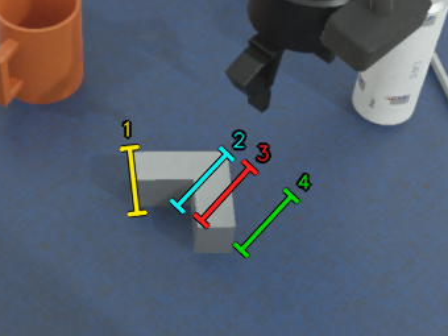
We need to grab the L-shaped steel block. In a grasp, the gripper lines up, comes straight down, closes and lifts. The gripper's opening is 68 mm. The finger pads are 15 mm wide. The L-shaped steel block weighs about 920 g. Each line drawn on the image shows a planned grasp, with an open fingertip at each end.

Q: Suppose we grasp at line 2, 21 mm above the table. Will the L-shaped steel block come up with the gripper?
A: Yes.
